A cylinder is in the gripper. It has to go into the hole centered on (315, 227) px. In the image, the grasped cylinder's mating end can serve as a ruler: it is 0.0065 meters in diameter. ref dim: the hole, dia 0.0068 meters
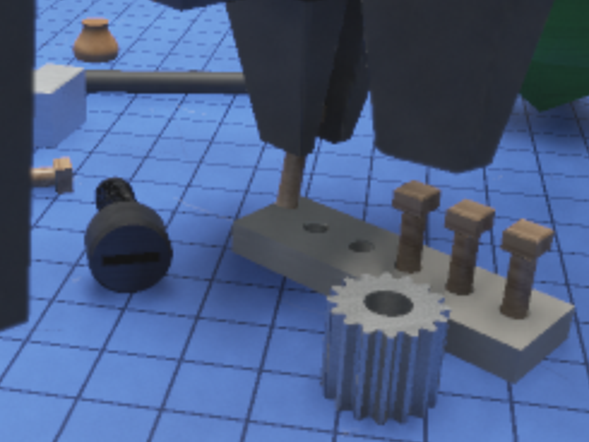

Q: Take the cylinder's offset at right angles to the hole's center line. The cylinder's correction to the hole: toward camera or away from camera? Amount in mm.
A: Toward camera, 6 mm.
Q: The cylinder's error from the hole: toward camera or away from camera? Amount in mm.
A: Away from camera, 6 mm.
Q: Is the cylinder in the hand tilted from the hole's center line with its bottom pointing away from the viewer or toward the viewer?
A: toward
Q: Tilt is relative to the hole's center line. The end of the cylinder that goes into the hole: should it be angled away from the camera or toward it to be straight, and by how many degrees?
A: Away from the camera, 11.2°
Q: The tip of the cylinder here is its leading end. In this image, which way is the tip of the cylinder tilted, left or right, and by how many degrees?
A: Left, 6.8 degrees
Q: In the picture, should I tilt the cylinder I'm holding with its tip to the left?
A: No
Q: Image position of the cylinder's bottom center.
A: (286,205)
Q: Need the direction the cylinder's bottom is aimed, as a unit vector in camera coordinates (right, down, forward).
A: [-0.17, 0.95, 0.27]
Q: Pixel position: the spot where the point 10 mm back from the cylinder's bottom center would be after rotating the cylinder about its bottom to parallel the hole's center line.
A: (288,174)
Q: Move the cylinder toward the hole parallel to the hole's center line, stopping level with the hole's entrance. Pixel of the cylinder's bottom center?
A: (286,215)
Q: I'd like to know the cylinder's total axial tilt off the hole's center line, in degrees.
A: 13.1 degrees
